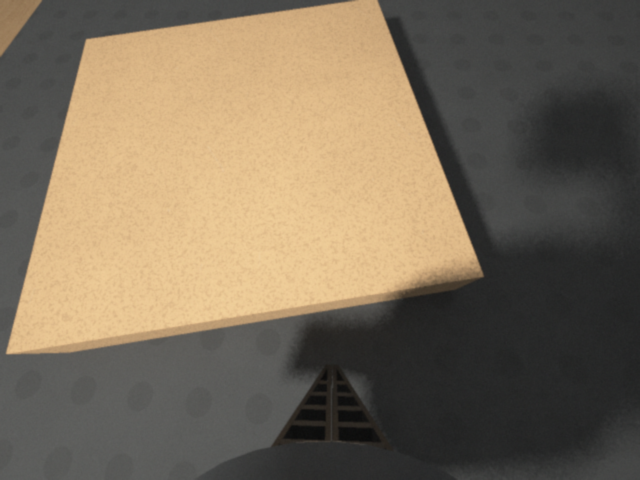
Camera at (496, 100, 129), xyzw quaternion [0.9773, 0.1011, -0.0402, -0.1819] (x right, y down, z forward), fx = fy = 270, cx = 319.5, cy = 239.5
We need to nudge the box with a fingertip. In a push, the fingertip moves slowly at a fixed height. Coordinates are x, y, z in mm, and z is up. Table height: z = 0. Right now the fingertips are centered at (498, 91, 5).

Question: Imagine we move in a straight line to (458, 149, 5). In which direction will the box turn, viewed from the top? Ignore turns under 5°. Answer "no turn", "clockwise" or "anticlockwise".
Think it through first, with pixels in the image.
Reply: The push goes from (332, 369) to (277, 226).
In the image, it goes mostly up.
The center of mass is at (246, 147). Projected to the push's height, it's at (250, 157).
The push's line passes through the center of mass.
Pushing up, through the center of mass, slides it with almost no turn.
Answer: no turn
